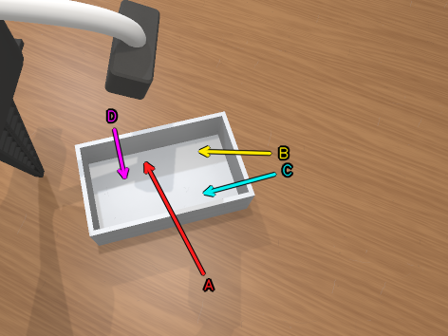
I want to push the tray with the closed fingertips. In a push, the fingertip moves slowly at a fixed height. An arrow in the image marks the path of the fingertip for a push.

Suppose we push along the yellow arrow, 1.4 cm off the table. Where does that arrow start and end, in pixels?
From [269, 153] to [200, 151]

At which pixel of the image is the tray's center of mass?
[162, 179]

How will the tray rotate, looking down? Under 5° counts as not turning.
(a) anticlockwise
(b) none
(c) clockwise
a
